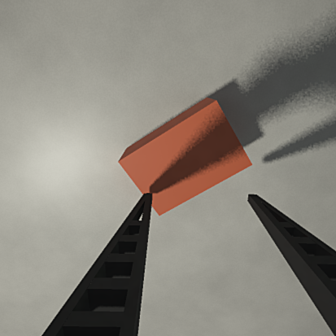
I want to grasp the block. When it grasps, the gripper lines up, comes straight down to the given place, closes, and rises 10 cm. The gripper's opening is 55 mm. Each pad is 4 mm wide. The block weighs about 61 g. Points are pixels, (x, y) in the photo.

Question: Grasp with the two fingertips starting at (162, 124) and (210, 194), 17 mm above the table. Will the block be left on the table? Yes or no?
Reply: No
